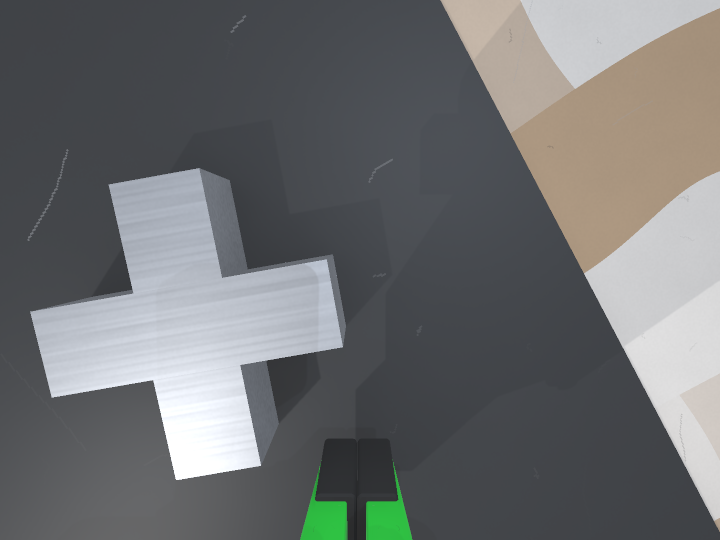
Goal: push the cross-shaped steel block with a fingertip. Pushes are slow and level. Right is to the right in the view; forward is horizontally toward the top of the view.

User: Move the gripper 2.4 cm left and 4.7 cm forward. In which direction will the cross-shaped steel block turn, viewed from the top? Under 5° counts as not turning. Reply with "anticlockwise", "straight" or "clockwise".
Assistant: anticlockwise

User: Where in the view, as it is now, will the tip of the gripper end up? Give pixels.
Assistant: (268, 315)

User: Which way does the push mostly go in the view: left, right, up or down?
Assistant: up

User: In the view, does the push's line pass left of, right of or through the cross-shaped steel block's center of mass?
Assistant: Right of it
